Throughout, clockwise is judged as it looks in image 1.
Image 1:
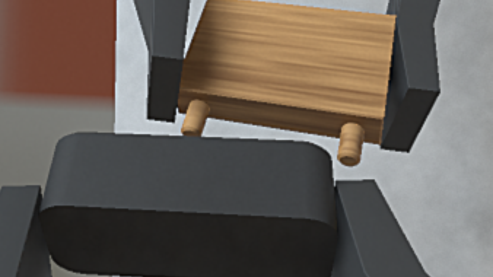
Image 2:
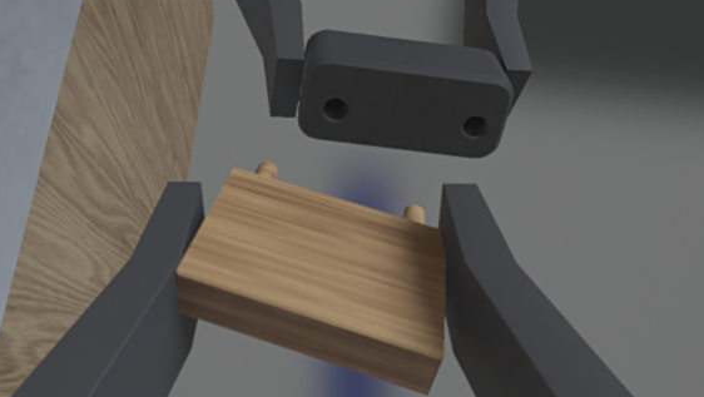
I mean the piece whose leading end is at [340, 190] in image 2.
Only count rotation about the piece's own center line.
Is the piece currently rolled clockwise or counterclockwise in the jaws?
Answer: Counterclockwise
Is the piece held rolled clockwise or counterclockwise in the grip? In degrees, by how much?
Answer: Counterclockwise, 11.8 degrees
